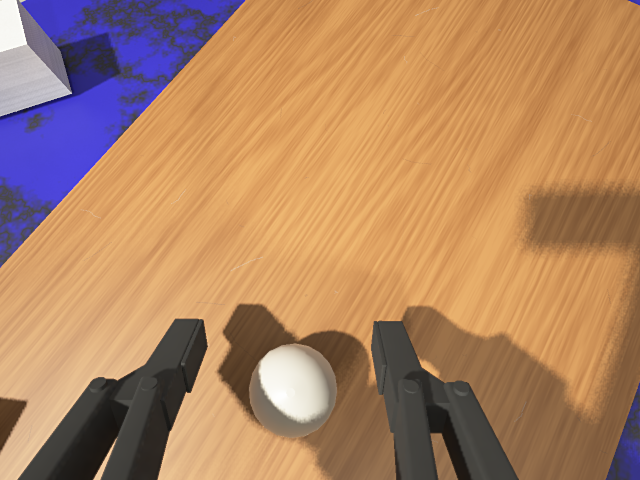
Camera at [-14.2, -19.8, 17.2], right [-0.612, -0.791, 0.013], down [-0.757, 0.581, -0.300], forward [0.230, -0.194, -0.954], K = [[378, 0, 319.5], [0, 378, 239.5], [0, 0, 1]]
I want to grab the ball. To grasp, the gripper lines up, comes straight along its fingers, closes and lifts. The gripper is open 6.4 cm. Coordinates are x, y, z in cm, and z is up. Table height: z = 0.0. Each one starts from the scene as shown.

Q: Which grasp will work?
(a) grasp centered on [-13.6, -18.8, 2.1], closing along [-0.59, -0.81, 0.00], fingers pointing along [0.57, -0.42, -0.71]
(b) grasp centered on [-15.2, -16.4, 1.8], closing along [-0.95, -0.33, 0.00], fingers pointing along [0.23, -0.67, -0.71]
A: (a)

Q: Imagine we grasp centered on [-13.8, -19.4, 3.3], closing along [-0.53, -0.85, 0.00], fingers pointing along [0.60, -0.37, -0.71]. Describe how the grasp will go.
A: It slips out of the fingers as they lift.

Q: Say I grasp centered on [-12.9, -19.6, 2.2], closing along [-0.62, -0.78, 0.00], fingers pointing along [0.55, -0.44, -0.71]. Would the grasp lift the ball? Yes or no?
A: No

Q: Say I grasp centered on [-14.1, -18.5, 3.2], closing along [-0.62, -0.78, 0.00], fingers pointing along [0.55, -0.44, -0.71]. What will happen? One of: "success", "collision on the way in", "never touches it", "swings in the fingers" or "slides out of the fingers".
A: slides out of the fingers

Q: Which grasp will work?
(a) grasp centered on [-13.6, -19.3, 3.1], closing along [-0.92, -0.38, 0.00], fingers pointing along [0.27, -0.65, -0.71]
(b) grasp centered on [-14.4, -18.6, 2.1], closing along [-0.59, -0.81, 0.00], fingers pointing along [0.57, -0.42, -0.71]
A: (b)

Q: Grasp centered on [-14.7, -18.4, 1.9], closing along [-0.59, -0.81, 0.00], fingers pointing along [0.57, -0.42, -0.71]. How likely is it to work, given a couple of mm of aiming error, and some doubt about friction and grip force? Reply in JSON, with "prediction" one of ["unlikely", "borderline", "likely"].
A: {"prediction": "likely"}

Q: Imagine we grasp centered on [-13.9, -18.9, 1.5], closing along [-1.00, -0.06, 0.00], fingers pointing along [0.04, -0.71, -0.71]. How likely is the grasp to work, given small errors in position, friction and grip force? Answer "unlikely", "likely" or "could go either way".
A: likely
